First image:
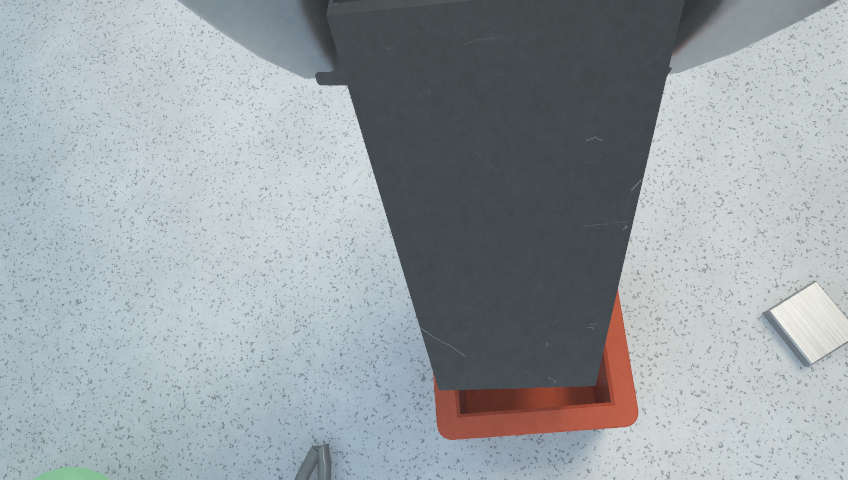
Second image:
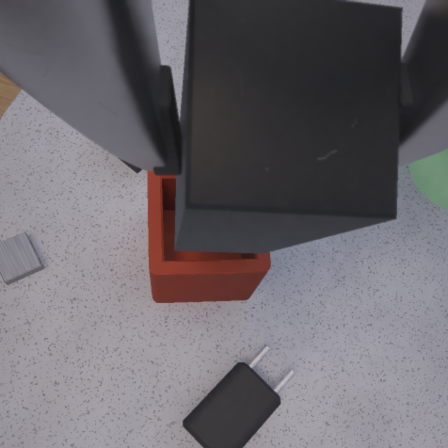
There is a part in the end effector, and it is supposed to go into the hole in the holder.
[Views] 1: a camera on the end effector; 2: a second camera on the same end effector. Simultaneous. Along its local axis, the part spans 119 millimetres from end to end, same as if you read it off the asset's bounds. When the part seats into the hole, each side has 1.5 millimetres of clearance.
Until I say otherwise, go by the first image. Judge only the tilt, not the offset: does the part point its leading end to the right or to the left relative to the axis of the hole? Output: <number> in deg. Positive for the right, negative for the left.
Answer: 0.6
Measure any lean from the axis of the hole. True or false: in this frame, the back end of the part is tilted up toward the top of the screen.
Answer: True
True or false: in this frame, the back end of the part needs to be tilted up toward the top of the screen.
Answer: False
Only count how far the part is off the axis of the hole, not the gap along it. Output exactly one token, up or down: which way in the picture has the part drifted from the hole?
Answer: up
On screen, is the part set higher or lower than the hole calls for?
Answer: higher
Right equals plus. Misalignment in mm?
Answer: -4.4 mm
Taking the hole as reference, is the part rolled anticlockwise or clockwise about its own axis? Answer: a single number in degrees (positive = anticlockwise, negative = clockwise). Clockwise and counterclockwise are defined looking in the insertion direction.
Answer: -3.0
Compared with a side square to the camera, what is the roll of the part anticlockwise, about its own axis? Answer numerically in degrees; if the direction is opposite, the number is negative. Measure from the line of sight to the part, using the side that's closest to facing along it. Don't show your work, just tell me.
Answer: 1.2
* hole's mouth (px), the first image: (525, 333)
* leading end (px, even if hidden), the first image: (511, 320)
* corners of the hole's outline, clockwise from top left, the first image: (447, 270), (588, 256), (611, 402), (460, 414)
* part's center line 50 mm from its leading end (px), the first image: (507, 215)
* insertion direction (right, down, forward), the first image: [0.13, 0.29, 0.95]
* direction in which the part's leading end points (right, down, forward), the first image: [0.13, 0.57, 0.81]
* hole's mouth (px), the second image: (208, 217)
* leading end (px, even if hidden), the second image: (220, 207)
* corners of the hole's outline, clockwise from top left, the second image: (161, 177), (248, 178), (256, 258), (164, 259)
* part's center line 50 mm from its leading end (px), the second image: (238, 184)
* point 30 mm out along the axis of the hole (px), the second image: (214, 185)
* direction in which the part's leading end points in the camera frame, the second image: [-0.14, -0.01, 0.99]
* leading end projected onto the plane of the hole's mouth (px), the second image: (217, 220)
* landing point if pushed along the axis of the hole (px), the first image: (511, 328)
